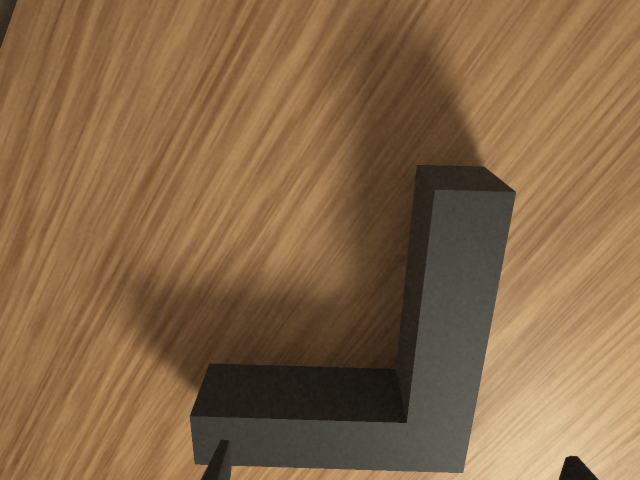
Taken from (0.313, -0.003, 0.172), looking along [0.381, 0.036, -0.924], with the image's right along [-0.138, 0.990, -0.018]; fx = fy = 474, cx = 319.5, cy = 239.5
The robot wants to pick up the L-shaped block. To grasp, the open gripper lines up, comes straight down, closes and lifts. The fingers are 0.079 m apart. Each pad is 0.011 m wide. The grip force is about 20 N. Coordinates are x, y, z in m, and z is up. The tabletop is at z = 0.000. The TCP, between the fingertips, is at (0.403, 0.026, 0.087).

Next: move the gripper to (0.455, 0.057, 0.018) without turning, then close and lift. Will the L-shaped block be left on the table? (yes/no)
yes
